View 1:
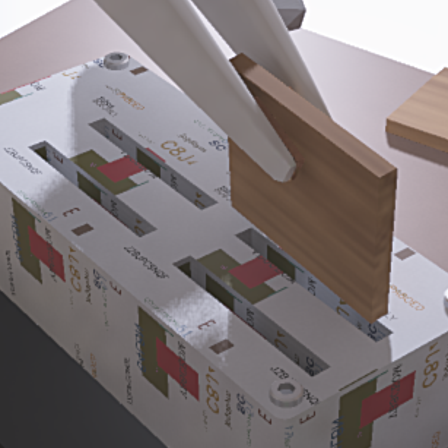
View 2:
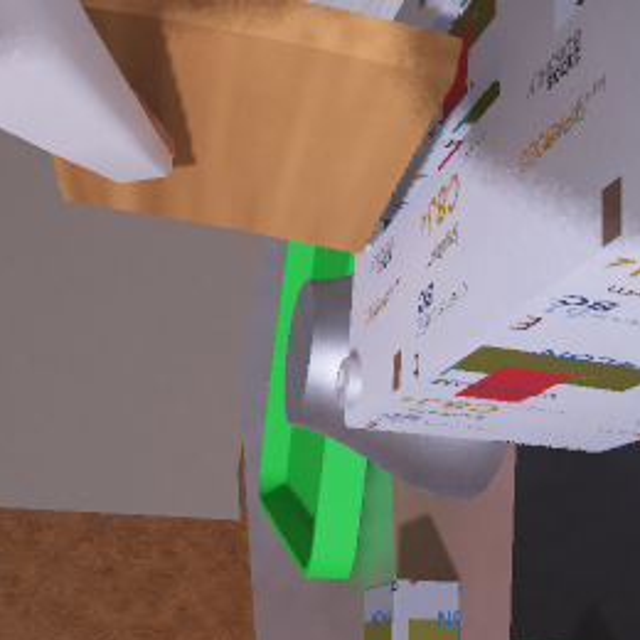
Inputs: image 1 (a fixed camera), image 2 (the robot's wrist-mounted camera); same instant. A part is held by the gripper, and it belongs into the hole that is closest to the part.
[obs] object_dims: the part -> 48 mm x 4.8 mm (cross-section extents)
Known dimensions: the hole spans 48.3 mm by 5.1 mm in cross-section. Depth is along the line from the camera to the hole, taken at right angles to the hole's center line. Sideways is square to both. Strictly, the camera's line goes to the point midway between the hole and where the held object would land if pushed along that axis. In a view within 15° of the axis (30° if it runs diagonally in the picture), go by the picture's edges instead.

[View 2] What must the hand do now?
Tilt the part's rear end 3° toward the bottom of the picture and 7° nearer to the camera, pivoting on its leading end. Move the part 0.4 cm further from the camera. Then guide it straight in.
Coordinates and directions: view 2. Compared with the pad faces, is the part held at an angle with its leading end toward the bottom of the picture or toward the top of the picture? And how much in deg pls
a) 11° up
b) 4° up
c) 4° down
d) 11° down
d
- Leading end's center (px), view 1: x=306, y=258
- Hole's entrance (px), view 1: x=310, y=281
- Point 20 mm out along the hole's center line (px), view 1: x=314, y=206
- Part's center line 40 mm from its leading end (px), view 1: x=307, y=114
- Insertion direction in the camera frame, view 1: [-0.03, 0.75, 0.66]
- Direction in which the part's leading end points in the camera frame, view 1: [0.00, 0.66, 0.75]
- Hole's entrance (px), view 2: x=421, y=167
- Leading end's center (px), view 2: x=403, y=164
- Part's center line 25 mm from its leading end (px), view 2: x=183, y=119
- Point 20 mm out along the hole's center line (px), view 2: x=252, y=141
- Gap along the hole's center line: 0.3 cm
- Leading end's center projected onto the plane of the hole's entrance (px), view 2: x=431, y=169
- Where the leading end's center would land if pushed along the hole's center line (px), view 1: x=306, y=270
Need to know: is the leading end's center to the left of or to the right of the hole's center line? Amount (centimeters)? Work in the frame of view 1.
Left, 0.1 cm
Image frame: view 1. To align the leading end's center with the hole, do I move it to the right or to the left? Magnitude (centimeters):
Right, 0.1 cm
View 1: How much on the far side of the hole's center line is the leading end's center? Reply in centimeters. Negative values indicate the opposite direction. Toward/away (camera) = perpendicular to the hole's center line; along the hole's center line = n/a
0.4
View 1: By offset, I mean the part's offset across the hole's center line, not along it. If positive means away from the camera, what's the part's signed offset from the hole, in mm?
+4 mm
